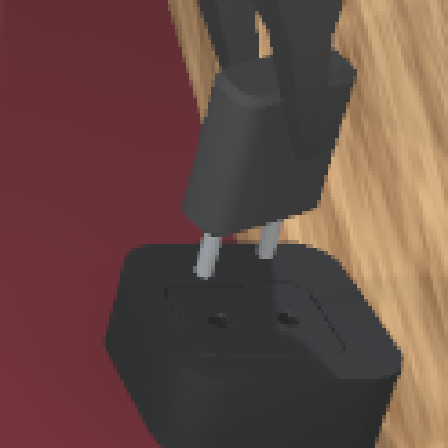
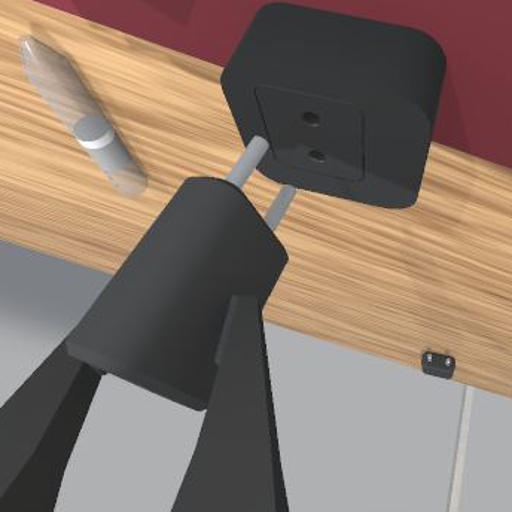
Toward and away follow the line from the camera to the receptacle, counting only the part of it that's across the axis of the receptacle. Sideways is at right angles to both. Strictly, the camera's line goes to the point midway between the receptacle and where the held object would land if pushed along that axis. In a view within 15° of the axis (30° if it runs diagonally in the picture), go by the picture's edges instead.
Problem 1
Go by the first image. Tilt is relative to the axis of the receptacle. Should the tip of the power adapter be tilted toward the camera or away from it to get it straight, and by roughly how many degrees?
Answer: Toward the camera, 7°
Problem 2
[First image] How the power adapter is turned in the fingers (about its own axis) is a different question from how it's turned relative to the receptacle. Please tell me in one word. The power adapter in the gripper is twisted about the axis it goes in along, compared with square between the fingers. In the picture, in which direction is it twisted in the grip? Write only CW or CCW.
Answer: CCW
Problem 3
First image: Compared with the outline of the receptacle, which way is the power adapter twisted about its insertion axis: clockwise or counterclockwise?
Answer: It's twisted counterclockwise.
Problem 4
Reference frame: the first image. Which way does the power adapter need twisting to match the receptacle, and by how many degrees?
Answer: Clockwise, 17°
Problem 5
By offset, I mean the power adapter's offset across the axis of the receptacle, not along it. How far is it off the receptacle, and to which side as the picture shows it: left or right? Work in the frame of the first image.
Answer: 8 mm to the left
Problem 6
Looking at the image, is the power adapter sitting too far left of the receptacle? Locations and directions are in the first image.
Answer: Yes
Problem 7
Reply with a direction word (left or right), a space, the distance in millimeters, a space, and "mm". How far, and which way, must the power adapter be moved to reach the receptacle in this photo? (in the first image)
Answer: right 8 mm
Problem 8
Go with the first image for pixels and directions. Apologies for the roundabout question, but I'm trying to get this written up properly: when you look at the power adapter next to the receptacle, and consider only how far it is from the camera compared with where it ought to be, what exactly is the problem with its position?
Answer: It's too close to the camera
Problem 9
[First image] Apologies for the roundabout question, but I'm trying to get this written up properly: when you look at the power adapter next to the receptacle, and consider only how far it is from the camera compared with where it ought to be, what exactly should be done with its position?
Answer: Move it farther from the camera
